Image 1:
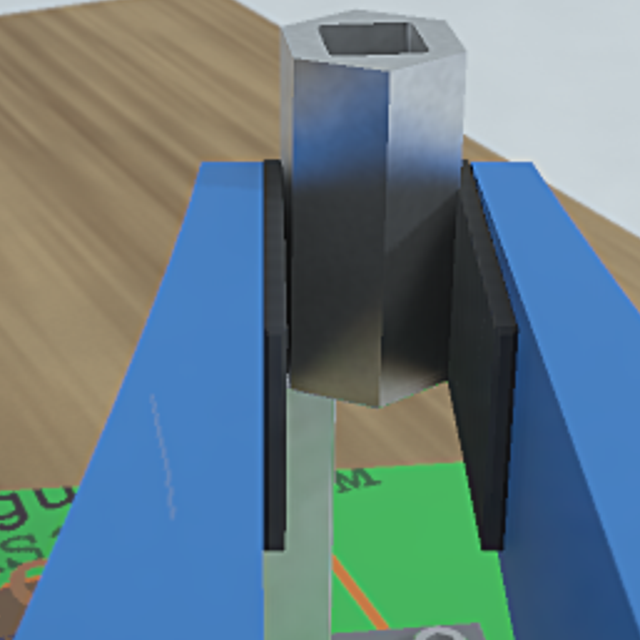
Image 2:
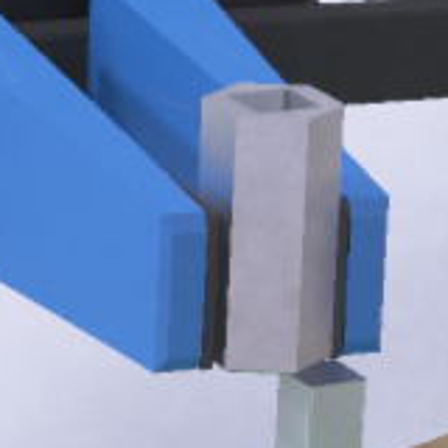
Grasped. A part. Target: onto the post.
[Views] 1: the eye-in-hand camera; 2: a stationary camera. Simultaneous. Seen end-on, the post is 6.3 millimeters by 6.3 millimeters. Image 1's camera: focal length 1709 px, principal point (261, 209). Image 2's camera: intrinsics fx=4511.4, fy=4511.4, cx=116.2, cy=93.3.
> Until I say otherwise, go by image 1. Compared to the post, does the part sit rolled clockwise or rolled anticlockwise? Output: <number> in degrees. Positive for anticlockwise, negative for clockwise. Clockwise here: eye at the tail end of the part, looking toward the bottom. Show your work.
Across its bottom, its midline runs from (284, 369) to (440, 360)
Matched to the post, that would run from (284, 369) to (440, 360)
So it's rolled about 0°
So: 0

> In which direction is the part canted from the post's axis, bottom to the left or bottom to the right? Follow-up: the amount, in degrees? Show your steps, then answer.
Bottom at (363, 365)
20 mm back along its center line: (370, 110)
If it were straight, that would be at (370, 109)
The difference has a component of 0.0 px to the left
At about 14.59 px/mm, that's 0.0 / 14.59 = 0.0 mm
Its tail end leans asin(0.0 / 20) = 0° that way
So: 0 degrees

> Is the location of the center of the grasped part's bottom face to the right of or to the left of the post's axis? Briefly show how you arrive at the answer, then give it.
Bottom at (363, 365), post at (289, 367)
Gap along the axis ≈ 1.5 mm
Pushed straight on, it lands at (362, 383)
Its miss has a component of 73.9 px to the right
Scale that way ≈ 13.44 px/mm
Offset = 73.9 / 13.44 = 5.5 mm
So: Right

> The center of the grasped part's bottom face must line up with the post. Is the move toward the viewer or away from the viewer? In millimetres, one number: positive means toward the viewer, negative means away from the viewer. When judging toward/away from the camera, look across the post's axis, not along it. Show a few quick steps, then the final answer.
Image 1: bottom at (363, 365), post at (289, 367)
Image 2: bottom at (261, 354), post at (322, 373)
Let g be the gap along the axis, d the offset away from image 1's camera, and s the offset to the right in image 1
s ≈ 5.5 mm
In image 1 it looks 0.2 mm out along the axis: 0.87 g + 0.49 d - 0.01 s = 0.2
In image 2 it looks 1.5 mm out along the axis: 0.94 g - 0.31 d - 0.13 s = 1.5
Solving: g = 1.6 mm, d = -2.3 mm
So: -2.3

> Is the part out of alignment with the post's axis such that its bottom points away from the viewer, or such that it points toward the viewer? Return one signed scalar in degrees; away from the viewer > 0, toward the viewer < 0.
0
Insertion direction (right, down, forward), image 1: [0.00, 0.91, 0.40]
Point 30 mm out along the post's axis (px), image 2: (338, 70)
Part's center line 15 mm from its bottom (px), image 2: (268, 204)
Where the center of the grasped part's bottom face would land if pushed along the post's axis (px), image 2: (260, 369)

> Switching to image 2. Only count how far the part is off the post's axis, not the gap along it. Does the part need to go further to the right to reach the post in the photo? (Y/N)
Y

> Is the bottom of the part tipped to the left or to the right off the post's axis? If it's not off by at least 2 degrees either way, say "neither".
neither
